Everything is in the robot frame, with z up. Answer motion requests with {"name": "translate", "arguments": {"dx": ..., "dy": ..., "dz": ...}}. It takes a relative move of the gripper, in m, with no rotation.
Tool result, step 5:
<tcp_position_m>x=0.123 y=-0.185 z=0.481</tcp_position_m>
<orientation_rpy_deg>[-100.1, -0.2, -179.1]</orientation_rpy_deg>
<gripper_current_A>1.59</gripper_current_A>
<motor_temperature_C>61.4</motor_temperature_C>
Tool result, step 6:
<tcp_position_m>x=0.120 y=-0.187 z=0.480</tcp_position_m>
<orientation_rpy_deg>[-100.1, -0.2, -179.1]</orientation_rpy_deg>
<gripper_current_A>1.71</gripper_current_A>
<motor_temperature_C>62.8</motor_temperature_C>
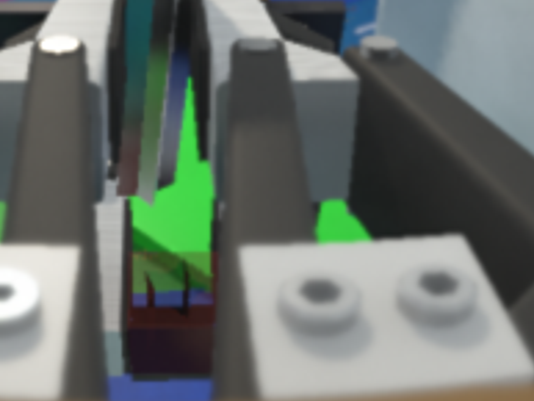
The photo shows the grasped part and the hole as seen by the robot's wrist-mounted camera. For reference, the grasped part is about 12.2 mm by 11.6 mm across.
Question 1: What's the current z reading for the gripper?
0.480 m

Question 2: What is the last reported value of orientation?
[-100.1, -0.2, -179.1]
